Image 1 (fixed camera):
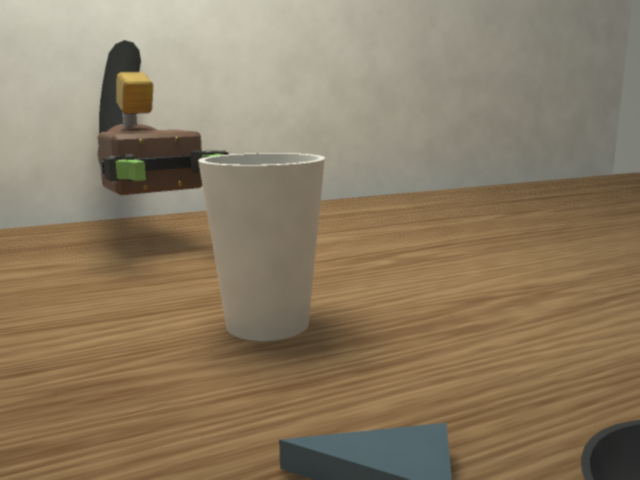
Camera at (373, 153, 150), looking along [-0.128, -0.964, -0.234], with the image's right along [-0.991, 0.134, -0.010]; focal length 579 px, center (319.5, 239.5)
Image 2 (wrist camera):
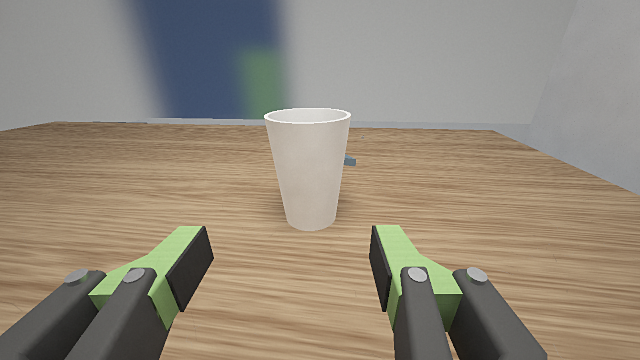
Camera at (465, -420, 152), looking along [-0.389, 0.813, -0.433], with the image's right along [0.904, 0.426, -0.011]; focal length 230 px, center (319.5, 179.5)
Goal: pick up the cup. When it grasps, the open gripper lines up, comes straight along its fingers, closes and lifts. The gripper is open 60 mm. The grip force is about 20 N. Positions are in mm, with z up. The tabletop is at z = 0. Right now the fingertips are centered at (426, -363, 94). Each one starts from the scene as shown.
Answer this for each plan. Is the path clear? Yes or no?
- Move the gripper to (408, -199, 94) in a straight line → No
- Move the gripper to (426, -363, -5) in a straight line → No
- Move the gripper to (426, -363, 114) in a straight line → Yes
